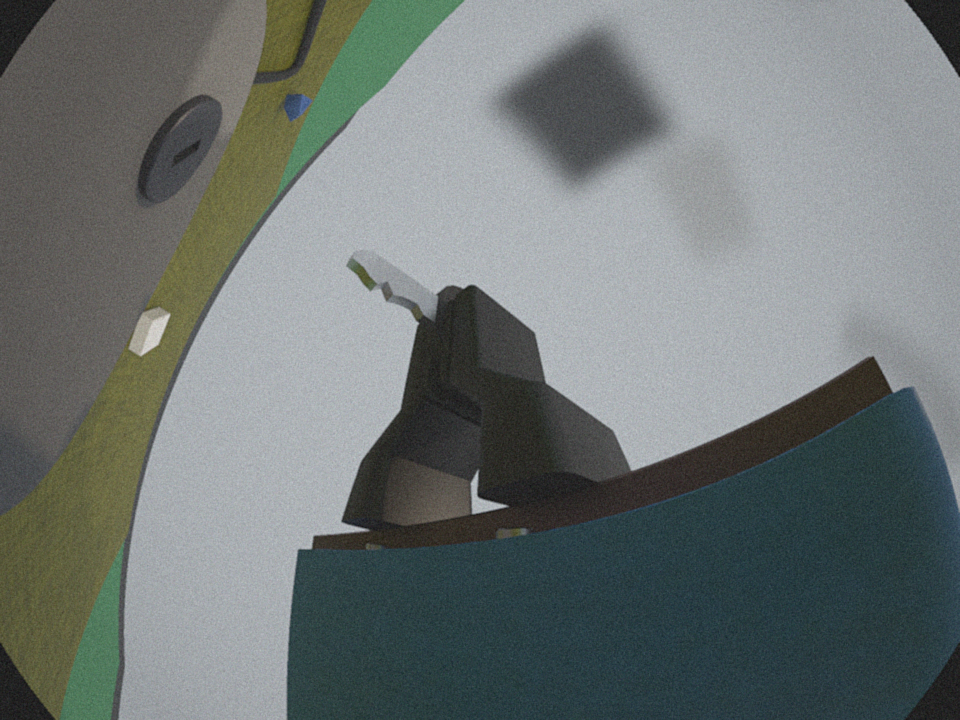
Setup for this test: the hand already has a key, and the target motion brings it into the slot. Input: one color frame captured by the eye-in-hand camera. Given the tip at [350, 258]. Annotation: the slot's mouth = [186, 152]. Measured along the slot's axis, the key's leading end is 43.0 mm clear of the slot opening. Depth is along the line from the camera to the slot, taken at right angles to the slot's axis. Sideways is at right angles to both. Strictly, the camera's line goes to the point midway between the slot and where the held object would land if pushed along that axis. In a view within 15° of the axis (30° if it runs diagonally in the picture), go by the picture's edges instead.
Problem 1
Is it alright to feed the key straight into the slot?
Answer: Yes. It's lined up and straight, so push it straight in.
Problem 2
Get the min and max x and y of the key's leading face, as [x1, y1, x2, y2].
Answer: [345, 250, 356, 266]
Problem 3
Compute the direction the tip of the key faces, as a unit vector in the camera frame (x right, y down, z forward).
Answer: [-0.70, -0.44, -0.56]
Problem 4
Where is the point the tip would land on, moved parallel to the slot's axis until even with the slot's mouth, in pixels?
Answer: [186, 152]
